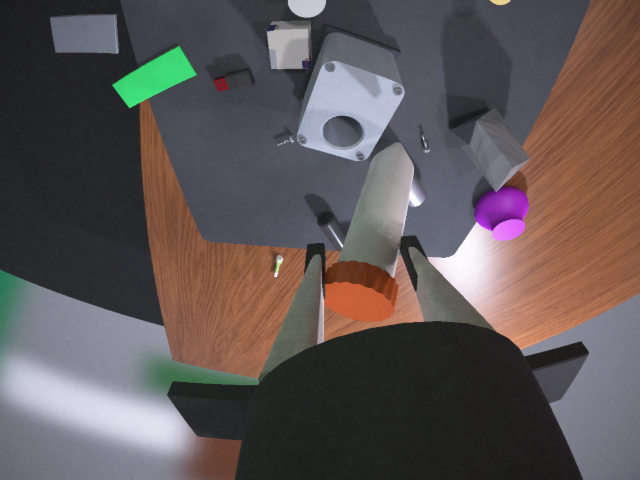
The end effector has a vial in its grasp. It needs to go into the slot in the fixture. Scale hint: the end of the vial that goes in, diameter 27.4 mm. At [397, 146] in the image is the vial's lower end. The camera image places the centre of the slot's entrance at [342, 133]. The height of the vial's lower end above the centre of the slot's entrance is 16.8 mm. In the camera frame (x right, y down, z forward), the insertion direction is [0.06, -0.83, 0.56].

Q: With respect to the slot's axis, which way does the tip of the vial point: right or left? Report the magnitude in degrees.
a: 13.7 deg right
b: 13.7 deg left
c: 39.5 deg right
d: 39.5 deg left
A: a
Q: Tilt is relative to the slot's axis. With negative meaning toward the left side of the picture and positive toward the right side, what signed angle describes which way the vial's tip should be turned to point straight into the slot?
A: -13.7°
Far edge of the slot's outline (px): [344, 148]
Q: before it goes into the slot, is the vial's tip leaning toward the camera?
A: no
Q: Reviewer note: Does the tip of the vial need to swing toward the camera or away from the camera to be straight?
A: The tip needs to swing 5.9° toward the camera.
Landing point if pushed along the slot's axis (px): [394, 131]
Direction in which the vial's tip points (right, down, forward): [0.31, -0.75, 0.58]
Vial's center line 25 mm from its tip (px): [392, 168]
